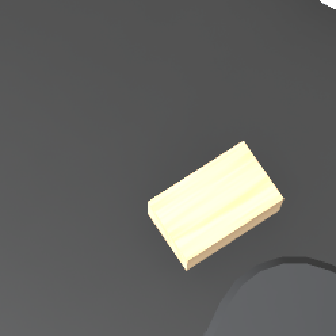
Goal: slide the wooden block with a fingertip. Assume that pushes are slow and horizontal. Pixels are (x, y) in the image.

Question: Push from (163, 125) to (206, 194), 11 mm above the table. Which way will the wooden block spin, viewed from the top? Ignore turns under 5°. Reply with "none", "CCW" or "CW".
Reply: none
